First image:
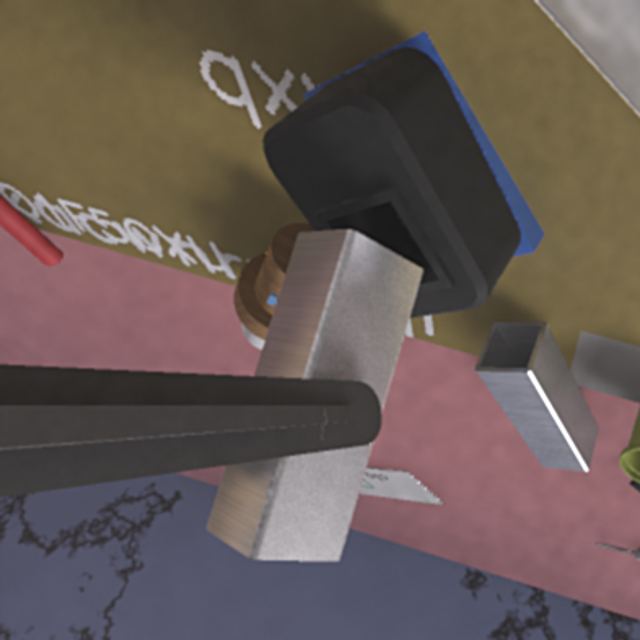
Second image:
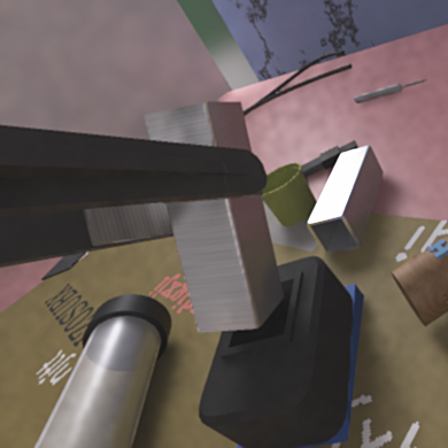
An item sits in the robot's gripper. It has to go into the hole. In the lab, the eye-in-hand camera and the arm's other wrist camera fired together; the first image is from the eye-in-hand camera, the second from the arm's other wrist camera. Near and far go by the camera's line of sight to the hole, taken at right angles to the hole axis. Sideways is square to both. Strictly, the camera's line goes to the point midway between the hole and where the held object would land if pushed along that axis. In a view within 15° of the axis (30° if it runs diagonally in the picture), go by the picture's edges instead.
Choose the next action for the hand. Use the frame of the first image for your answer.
Tilt the item's rear end 22.2° left and 23.3° to the near side, pivoting on its tip. Move the item 3.2 mm right and 2.9 mm to the far side. Then push it straight in.
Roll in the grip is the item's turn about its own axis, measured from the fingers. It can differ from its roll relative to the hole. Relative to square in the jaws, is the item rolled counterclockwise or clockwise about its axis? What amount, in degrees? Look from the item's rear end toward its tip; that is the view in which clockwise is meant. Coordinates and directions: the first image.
9.8° counterclockwise
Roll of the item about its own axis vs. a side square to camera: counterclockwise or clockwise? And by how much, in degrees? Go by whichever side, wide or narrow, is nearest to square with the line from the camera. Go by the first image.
32.9° clockwise
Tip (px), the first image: (361, 252)
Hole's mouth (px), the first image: (383, 250)
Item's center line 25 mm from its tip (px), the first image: (327, 364)
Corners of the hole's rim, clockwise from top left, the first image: (326, 221), (390, 201), (439, 280), (377, 292)
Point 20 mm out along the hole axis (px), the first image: (335, 307)
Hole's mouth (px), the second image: (262, 311)
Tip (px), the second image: (243, 313)
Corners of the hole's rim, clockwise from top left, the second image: (244, 292), (294, 278), (283, 334), (228, 347)
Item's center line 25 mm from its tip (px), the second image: (225, 235)
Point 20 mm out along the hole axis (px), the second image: (224, 275)
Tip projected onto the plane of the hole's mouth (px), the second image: (255, 324)
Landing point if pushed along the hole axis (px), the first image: (377, 234)
